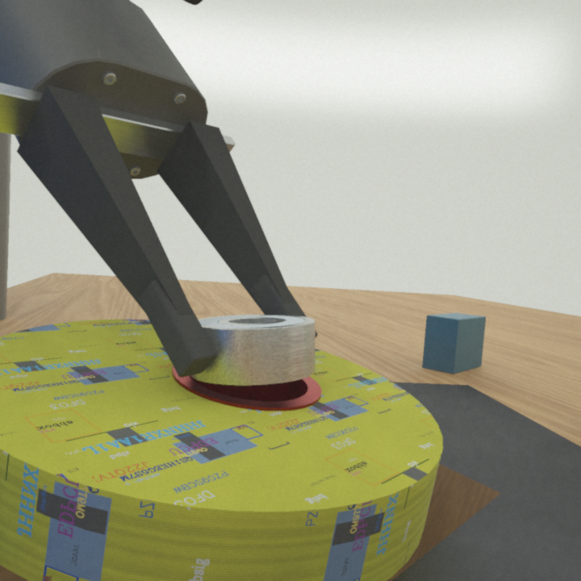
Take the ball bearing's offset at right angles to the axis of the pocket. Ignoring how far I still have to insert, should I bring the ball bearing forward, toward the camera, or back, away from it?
I should bring it back.
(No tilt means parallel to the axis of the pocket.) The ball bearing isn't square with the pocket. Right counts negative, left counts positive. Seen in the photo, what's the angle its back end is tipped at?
11°
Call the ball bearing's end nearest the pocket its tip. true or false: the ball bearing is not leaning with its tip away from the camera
true
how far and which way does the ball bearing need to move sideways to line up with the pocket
1.3 mm left
